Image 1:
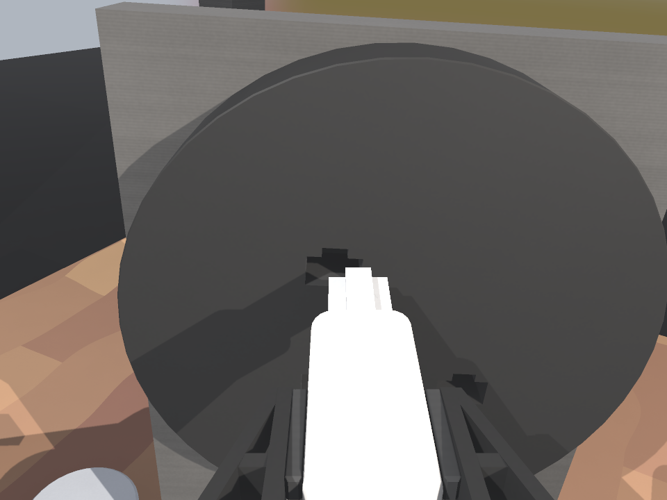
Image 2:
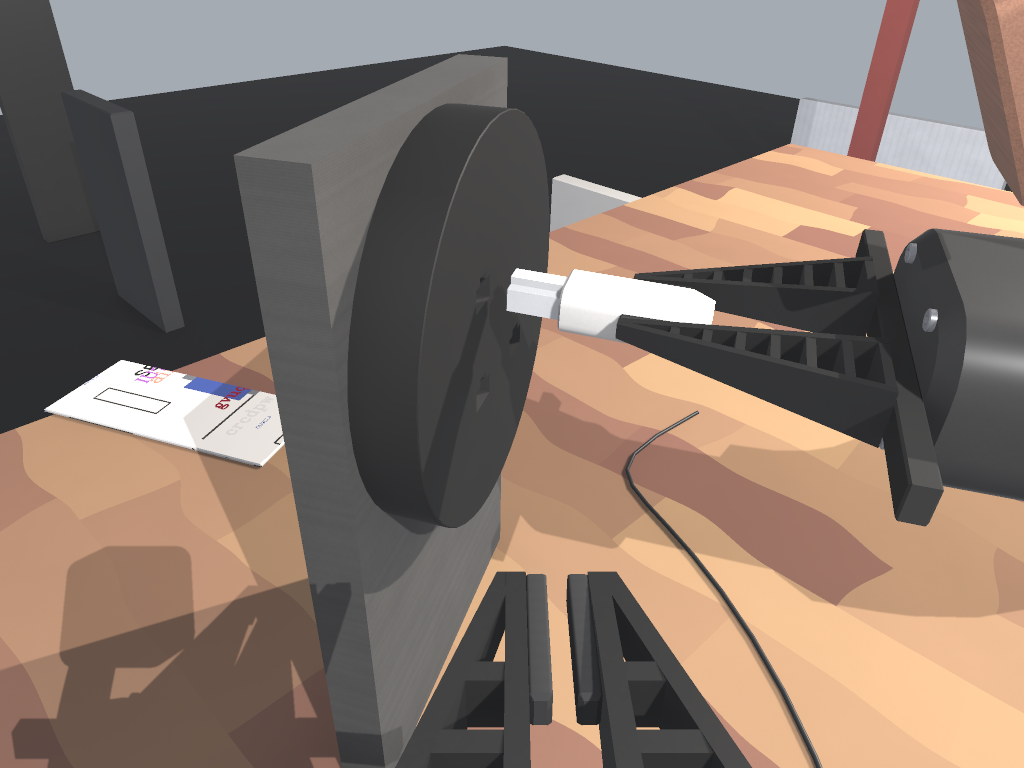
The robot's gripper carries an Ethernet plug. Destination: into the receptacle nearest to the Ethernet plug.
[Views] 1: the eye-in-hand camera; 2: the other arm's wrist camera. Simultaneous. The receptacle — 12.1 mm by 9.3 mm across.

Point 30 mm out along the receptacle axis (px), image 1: [333, 365]
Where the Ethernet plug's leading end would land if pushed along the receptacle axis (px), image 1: [356, 272]

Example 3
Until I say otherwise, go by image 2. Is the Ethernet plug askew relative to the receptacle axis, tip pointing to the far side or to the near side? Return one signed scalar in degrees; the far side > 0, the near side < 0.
-1

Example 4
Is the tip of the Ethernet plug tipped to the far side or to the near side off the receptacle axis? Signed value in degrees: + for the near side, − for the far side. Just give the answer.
+1

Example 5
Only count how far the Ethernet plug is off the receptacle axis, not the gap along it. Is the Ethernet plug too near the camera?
No

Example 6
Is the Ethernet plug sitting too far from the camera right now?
Yes
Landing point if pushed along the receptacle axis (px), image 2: [488, 286]
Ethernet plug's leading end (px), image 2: [512, 290]
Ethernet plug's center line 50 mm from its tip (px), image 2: [695, 322]
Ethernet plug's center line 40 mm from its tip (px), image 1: [368, 452]
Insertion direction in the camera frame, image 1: [0.00, -0.47, 0.88]
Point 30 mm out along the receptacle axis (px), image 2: [591, 310]
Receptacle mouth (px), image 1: [333, 272]
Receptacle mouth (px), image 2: [483, 294]
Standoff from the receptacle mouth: 6.8 mm
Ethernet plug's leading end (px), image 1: [357, 290]

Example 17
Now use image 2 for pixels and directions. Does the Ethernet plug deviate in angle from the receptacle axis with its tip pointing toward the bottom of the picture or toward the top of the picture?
Up

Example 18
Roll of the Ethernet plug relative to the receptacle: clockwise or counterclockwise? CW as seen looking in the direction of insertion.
Counterclockwise
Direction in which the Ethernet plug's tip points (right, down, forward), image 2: [-0.96, -0.20, 0.21]
